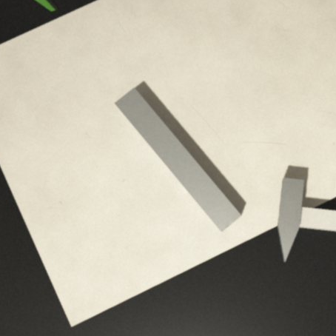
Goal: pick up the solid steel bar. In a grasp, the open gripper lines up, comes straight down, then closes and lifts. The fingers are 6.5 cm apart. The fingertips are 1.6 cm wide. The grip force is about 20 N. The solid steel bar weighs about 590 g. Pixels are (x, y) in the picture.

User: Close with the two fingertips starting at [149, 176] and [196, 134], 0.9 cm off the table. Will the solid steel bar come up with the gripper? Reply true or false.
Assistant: true
